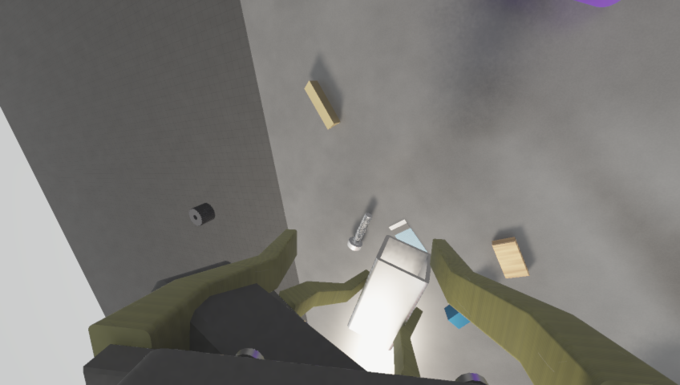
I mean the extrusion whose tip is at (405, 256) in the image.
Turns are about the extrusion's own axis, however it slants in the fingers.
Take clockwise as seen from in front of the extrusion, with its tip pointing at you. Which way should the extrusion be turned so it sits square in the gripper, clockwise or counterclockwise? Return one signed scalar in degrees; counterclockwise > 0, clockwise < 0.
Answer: -17
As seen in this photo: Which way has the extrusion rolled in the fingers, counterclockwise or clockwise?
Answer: Counterclockwise
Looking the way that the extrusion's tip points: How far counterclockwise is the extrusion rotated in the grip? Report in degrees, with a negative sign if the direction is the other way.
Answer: -17
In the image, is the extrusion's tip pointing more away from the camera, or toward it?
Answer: Toward
